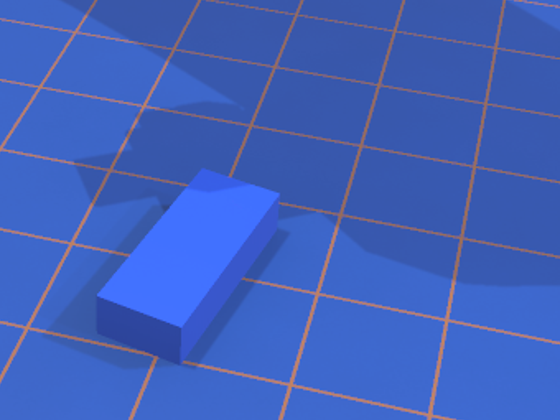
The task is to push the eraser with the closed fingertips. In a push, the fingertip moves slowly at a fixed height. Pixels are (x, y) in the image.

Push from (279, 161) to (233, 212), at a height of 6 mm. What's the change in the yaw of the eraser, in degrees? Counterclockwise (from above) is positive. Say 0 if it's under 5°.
0
